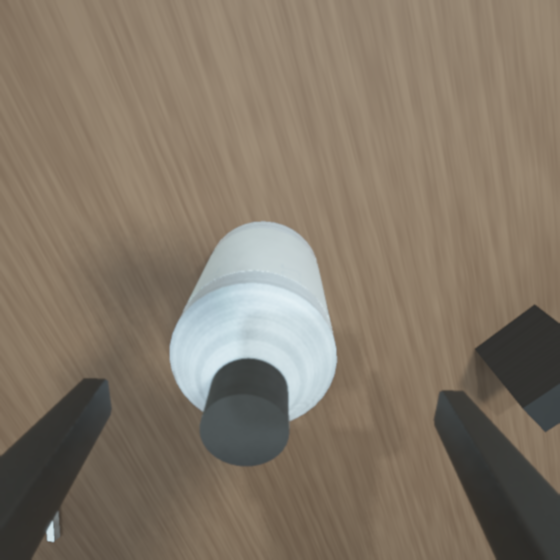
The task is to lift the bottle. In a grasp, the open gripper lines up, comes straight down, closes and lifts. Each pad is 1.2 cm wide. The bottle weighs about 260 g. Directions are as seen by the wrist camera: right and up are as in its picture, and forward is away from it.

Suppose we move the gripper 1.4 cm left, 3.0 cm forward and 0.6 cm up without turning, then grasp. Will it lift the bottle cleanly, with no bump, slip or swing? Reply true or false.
false
